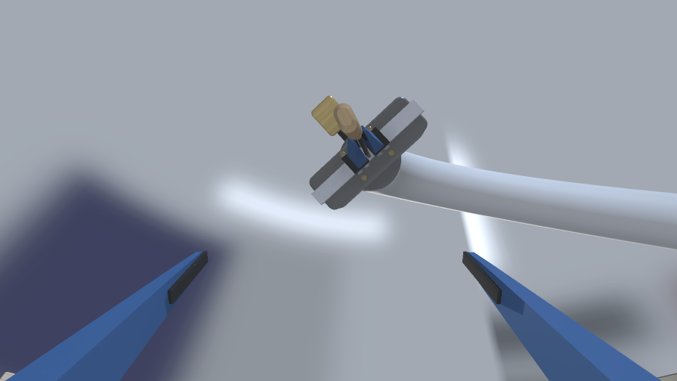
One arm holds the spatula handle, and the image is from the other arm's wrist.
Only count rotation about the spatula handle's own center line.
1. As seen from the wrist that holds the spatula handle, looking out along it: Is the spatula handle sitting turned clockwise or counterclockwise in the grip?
Counterclockwise

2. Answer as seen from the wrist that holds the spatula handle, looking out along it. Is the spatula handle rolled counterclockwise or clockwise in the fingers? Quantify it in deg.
Counterclockwise, 17°

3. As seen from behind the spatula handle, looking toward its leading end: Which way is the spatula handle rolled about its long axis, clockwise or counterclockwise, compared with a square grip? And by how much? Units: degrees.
Counterclockwise, 17°

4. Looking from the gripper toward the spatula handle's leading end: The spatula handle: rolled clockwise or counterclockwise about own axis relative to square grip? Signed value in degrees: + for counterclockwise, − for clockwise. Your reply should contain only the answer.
17
